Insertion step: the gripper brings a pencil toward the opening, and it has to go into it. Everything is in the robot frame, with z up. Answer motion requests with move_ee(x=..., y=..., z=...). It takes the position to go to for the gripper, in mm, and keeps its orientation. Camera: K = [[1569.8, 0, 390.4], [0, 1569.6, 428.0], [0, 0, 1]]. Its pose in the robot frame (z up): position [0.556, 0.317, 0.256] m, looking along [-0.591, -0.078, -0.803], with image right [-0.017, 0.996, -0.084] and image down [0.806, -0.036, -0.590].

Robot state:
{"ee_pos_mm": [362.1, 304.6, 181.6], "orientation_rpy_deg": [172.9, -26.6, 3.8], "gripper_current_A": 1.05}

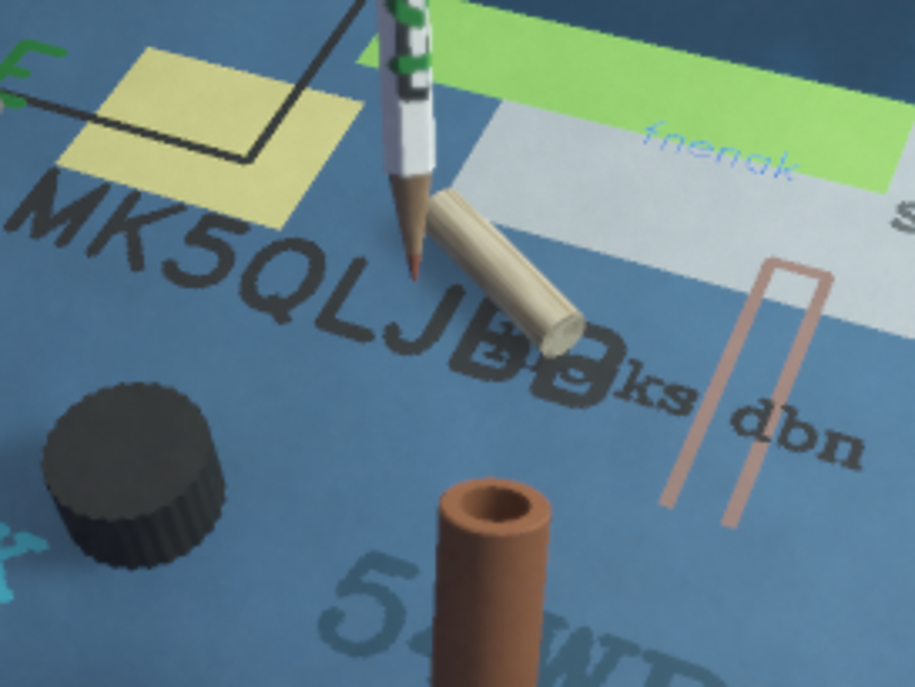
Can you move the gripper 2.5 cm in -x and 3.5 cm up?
move_ee(x=337.1, y=304.6, z=216.6)
